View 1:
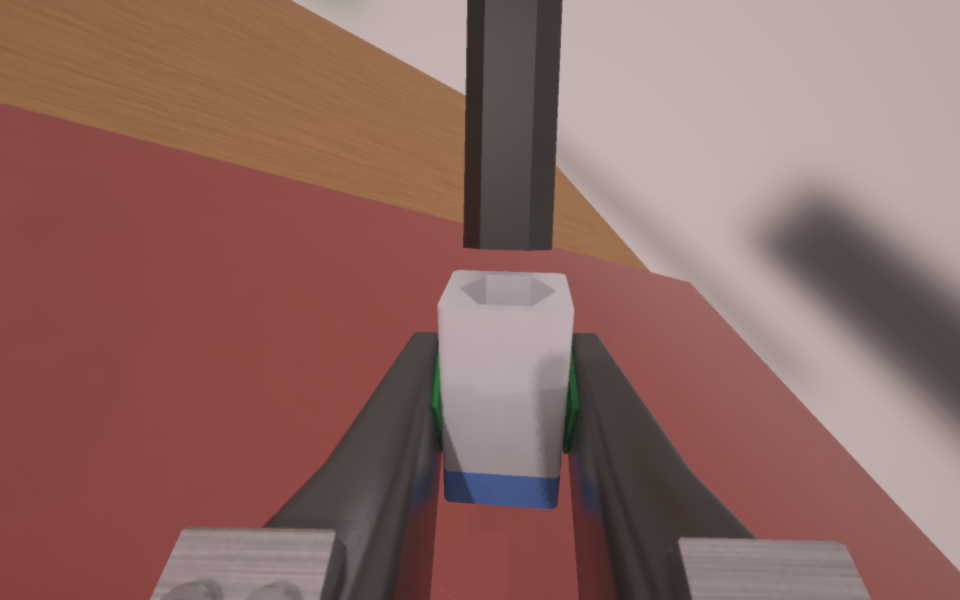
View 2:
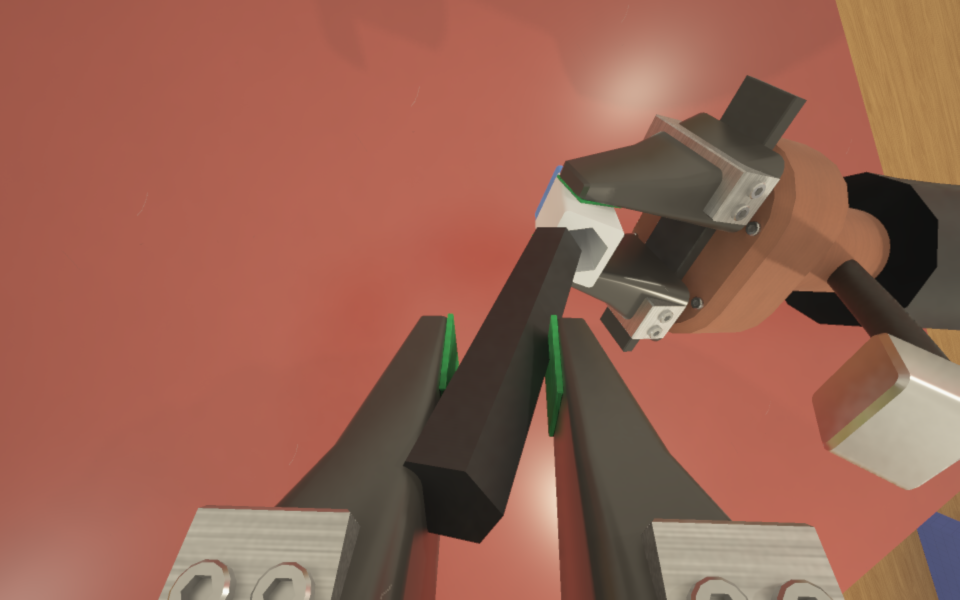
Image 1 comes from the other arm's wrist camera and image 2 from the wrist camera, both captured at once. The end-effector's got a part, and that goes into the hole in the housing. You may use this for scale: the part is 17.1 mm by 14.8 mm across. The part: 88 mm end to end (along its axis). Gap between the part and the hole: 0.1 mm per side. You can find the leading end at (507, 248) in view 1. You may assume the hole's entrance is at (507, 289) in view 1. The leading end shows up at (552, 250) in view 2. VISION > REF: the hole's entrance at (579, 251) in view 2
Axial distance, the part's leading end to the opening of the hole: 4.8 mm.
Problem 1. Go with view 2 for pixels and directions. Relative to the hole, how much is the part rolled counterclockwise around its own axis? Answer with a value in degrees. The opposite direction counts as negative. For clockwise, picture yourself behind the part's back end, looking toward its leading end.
-2
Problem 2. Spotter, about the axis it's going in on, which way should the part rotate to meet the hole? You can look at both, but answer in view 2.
Counterclockwise
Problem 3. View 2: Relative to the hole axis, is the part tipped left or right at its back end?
Left
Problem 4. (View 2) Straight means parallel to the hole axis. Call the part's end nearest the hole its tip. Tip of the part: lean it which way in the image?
Left
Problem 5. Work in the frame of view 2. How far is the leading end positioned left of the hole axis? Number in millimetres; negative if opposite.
7.8
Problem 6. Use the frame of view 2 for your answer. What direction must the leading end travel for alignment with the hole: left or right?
Right
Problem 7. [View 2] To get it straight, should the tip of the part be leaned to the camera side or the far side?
Lean it 7° to the camera side.
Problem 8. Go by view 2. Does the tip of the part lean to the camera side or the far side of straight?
It leans to the far side, by 7°.
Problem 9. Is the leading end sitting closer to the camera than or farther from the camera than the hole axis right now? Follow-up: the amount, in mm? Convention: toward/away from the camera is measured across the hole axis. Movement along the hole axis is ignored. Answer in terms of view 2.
4.5 mm closer
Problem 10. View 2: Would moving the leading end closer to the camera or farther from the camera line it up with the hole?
Farther
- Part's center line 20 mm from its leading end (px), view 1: (510, 140)
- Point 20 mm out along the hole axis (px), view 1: (510, 172)
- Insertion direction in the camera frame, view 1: [-0.01, 0.93, 0.37]
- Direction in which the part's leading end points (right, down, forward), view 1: [-0.02, 0.99, 0.14]
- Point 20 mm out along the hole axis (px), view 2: (586, 286)
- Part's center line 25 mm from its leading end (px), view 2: (535, 289)
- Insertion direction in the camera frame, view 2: [0.07, -0.57, 0.82]
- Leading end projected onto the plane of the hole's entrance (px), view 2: (551, 242)
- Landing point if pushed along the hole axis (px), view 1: (506, 272)
